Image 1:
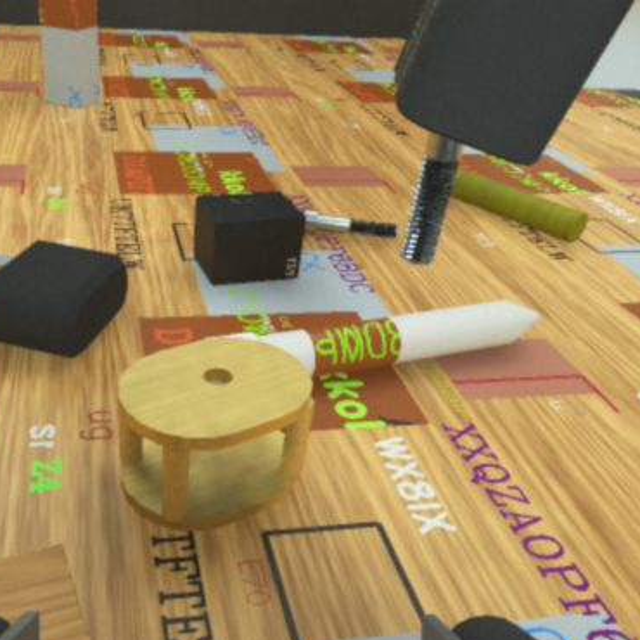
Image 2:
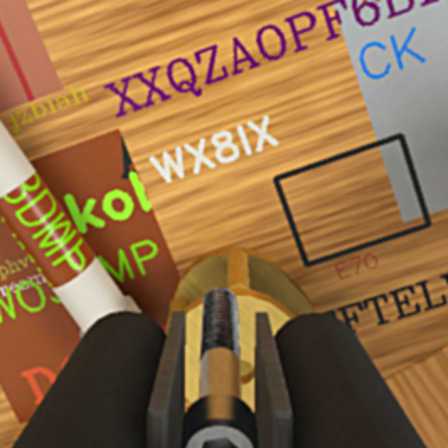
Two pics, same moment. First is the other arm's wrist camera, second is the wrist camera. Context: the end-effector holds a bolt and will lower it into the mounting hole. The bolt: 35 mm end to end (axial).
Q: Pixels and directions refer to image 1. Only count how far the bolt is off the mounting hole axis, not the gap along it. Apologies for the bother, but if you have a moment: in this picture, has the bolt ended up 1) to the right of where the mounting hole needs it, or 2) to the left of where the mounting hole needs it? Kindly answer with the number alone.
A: 1
